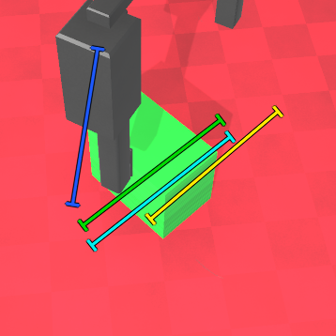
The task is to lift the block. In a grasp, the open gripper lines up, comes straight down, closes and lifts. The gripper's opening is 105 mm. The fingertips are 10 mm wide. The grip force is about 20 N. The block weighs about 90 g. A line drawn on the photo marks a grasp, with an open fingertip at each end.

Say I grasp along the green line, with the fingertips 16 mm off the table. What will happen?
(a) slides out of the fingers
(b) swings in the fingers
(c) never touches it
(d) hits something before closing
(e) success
e
